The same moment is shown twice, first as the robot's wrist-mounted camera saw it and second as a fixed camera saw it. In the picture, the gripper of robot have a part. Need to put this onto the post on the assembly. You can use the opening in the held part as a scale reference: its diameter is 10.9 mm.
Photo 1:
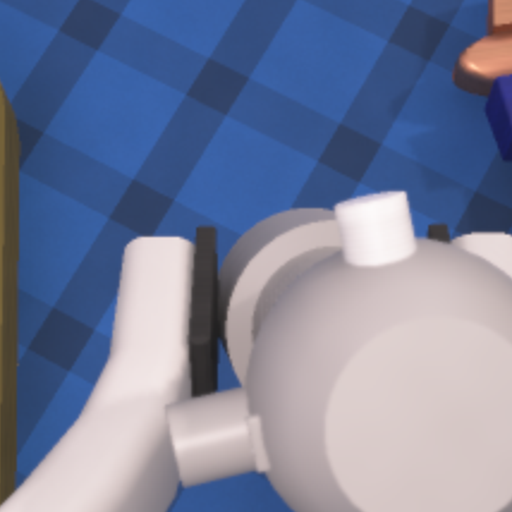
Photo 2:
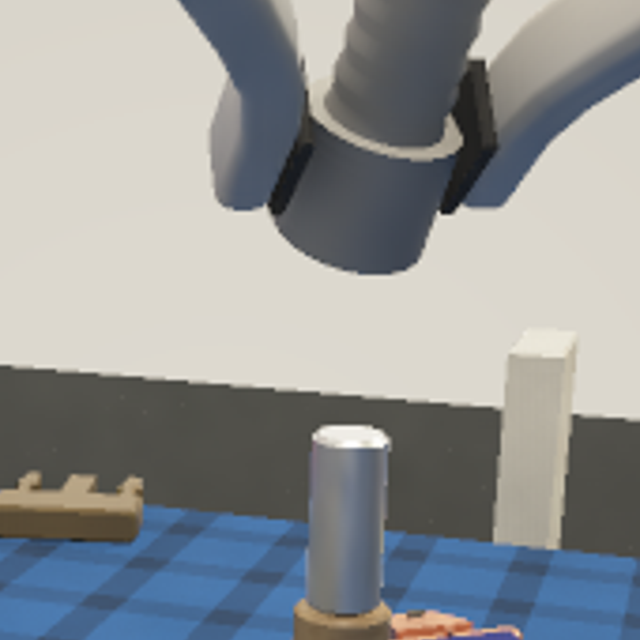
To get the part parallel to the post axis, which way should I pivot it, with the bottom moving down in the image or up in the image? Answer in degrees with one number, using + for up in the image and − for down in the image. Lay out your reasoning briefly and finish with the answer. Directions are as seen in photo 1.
Bottom at (308, 303)
50 mm back along its center line: (416, 408)
If it were straight, that would be at (322, 88)
The difference has a component of 295.1 px down in the image
At about 13.91 px/mm, that's 295.1 / 13.91 = 21.2 mm
Its upper end leans asin(21.2 / 50) = 25° that way, so its bottom points up in the image
Answer: -25
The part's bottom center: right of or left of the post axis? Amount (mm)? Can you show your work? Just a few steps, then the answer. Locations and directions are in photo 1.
Bottom at (308, 303), post at (318, 364)
Gap along the axis ≈ 26.6 mm
Pushed straight on, it lands at (303, 364)
Its miss has a component of 14.6 px left
Scale that way ≈ 7.96 px/mm
Offset = 14.6 / 7.96 = 1.8 mm
Answer: Left, 1.8 mm
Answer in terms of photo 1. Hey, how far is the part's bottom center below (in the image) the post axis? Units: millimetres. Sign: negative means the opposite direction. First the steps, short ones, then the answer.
Bottom at (308, 303), post at (318, 364)
Gap along the axis ≈ 26.6 mm
Pushed straight on, it lands at (303, 364)
Its miss has a component of 0.6 px down in the image
Scale that way ≈ 7.72 px/mm
Offset = 0.6 / 7.72 = 0.1 mm
Answer: 0.1
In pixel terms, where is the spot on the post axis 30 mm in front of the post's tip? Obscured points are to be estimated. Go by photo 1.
(326, 292)
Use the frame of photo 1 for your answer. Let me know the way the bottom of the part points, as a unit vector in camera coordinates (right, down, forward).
[-0.11, -0.15, 0.98]
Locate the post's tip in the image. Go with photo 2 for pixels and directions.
(350, 432)
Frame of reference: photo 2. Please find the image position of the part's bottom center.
(346, 231)
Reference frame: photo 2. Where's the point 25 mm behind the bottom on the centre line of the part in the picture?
(405, 50)
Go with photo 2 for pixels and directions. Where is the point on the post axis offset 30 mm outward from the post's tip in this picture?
(361, 204)
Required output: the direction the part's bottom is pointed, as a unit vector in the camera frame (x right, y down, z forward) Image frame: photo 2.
[-0.23, 0.71, 0.66]
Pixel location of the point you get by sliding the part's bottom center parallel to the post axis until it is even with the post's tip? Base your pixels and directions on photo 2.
(337, 433)
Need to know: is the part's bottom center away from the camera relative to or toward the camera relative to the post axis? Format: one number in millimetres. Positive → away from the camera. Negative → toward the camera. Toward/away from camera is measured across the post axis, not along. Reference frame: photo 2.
-0.6
